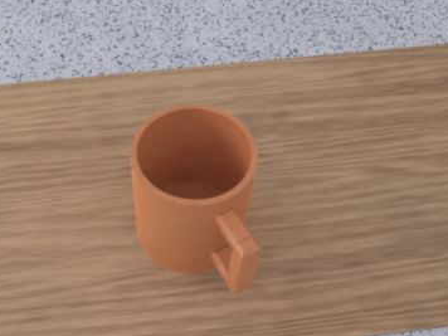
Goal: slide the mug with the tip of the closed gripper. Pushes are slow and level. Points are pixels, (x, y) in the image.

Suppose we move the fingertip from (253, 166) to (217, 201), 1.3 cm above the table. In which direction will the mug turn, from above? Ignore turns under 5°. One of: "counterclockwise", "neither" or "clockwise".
neither
